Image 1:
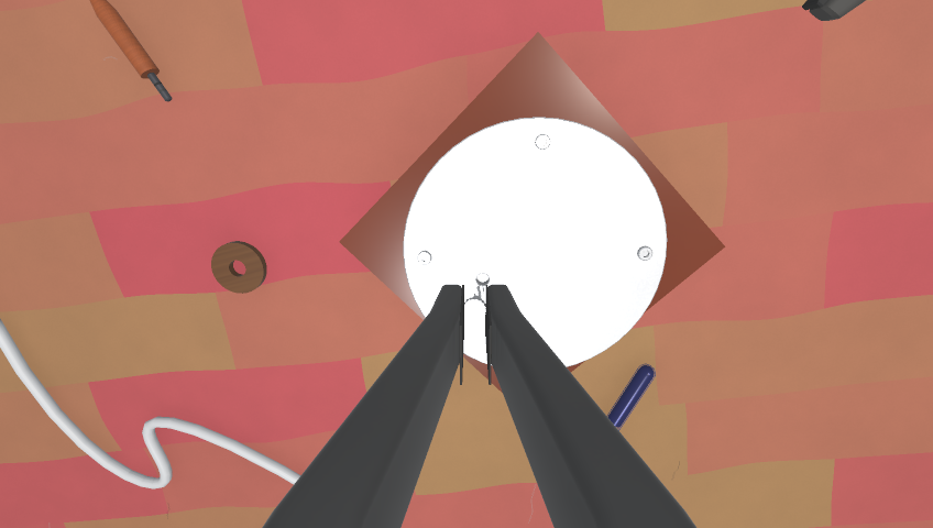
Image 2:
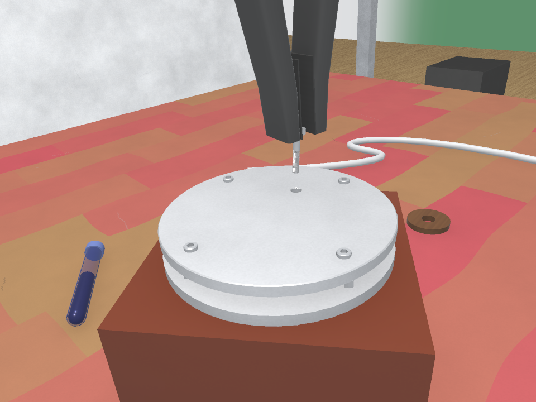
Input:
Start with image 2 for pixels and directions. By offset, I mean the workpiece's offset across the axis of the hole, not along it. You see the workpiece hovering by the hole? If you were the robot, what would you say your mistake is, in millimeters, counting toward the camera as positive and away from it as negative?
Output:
-1.2 mm
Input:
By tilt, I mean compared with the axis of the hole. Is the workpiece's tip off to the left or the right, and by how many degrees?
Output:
The left, 3°
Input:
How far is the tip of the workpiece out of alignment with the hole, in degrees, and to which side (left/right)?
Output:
3 degrees, left
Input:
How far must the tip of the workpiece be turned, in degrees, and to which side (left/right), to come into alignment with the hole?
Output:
3 degrees, right
